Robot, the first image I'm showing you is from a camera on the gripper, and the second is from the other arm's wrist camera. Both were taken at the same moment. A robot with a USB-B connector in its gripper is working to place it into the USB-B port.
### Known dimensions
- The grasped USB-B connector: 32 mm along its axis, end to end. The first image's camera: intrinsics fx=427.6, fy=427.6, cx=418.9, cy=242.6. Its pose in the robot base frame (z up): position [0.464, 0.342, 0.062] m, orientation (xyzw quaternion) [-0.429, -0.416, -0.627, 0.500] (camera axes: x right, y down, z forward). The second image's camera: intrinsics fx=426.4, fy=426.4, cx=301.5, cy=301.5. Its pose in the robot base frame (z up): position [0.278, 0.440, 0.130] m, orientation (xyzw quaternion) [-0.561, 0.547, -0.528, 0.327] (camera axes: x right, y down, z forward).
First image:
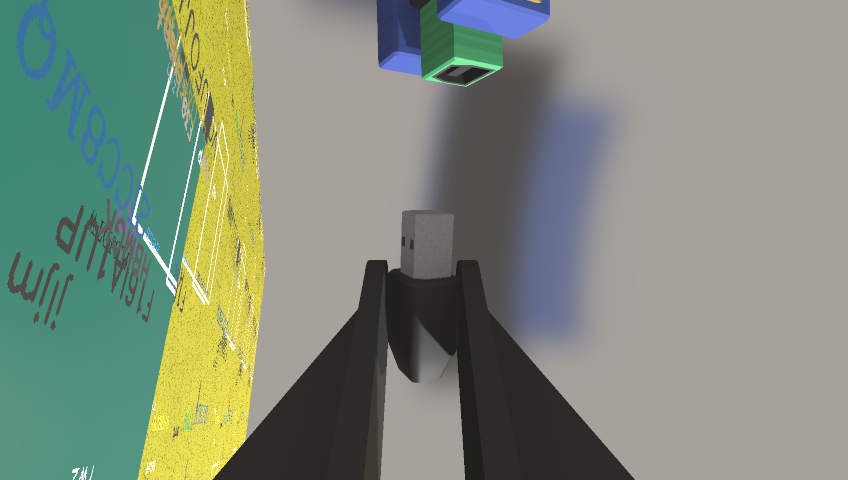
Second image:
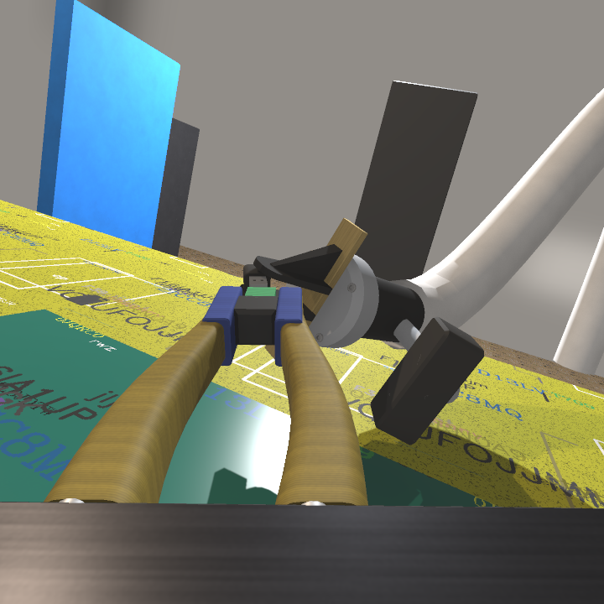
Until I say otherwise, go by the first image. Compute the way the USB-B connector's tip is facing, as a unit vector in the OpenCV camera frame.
[0.04, -0.98, -0.17]
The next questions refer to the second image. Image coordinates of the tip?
(258, 292)
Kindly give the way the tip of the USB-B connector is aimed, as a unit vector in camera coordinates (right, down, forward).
[0.15, 0.37, -0.92]
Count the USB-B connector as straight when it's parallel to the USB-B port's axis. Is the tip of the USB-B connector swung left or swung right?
It's swung right.
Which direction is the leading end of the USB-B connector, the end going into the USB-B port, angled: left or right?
right
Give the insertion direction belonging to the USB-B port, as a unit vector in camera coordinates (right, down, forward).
[0.00, 0.36, -0.93]
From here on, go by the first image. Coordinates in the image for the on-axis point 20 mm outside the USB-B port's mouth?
(463, 183)
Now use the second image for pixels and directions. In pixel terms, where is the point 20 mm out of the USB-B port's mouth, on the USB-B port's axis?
(266, 283)
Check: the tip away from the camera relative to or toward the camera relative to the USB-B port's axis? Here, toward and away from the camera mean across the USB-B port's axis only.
away
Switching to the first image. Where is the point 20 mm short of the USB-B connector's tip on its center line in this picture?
(422, 314)
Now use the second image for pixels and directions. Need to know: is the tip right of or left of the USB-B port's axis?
left
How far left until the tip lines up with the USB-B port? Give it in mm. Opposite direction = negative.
-2
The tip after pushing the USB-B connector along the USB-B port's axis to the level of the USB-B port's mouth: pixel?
(253, 312)
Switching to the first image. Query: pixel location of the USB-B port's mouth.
(461, 74)
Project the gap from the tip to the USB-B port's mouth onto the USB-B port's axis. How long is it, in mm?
25 mm
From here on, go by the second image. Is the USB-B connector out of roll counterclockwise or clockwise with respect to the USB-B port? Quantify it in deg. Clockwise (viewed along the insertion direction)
2 degrees counterclockwise
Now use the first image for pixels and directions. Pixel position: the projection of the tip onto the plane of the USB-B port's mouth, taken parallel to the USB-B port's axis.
(422, 76)
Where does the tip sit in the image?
(426, 212)
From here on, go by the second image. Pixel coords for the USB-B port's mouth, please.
(262, 299)
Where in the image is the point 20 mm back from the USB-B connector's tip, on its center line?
(256, 278)
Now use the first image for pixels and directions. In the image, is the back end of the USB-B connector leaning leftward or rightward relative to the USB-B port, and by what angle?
Leftward, 4°
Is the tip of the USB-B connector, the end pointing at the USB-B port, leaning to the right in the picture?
Yes
